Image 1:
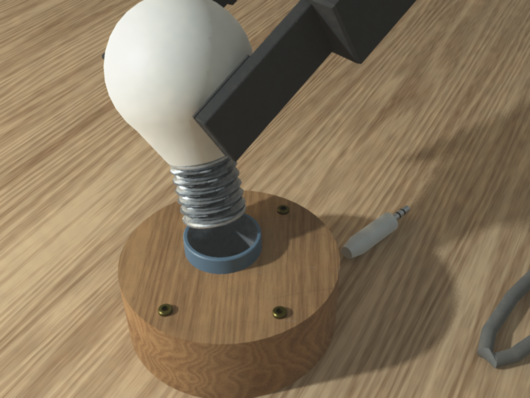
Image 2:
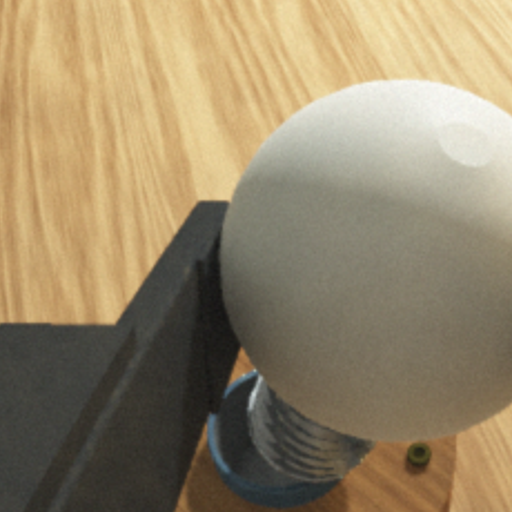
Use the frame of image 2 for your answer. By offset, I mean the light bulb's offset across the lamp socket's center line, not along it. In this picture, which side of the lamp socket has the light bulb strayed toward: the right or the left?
It has strayed toward the right.

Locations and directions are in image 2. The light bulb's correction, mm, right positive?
-6 mm

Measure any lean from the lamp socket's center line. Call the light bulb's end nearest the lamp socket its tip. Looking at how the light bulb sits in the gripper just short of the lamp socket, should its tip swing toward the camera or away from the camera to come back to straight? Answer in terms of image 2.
Its tip should swing 7° toward the camera.

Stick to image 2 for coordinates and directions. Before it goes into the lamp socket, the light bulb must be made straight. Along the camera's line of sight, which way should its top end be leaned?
Away from the camera

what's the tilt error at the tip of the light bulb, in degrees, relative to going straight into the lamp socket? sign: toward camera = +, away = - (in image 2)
-7°

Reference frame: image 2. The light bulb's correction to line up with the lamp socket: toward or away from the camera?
Away

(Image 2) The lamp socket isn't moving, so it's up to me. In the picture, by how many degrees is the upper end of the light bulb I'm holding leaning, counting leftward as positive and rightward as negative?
-17°

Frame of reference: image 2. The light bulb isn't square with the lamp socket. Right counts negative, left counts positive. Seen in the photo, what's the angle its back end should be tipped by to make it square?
17°

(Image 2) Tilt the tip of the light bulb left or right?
Right
